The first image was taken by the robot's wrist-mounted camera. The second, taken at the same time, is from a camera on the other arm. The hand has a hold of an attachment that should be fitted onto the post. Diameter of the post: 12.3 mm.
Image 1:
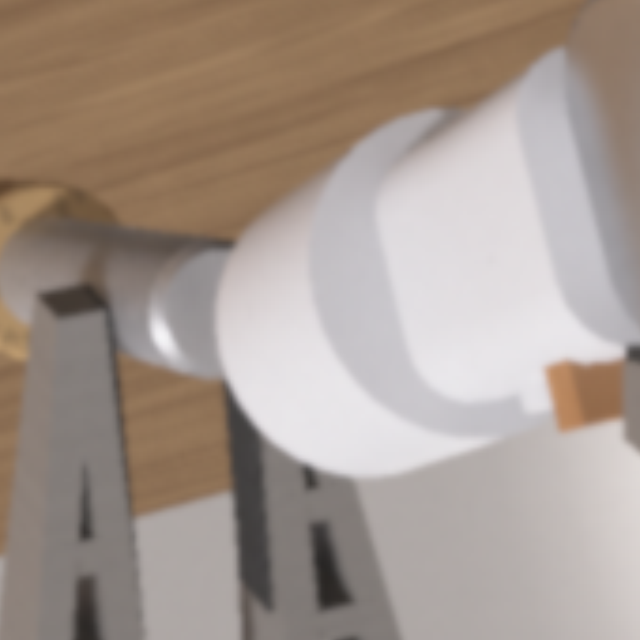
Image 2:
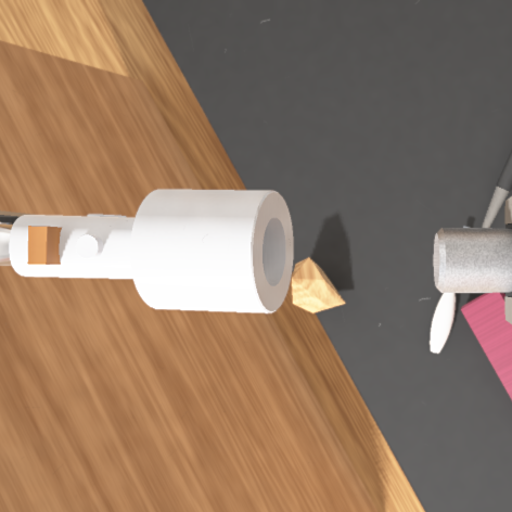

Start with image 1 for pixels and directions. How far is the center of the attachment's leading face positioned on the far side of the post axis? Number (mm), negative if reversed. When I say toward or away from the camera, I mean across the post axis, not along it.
1
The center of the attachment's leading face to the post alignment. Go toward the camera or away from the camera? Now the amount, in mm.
Toward, 1 mm
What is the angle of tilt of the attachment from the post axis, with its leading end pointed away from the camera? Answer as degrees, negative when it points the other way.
4
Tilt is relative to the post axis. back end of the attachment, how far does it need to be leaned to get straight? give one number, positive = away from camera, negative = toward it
+4°
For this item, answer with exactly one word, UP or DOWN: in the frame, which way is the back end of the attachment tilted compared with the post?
UP
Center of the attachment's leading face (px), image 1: [359, 326]
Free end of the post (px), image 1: [221, 309]
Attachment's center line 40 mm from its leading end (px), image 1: [573, 217]
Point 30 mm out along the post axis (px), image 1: [339, 334]
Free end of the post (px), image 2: [436, 260]
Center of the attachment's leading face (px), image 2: [274, 251]
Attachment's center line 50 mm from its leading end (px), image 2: [30, 245]
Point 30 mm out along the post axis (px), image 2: [276, 260]
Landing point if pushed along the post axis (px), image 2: [436, 252]
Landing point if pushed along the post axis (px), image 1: [237, 301]
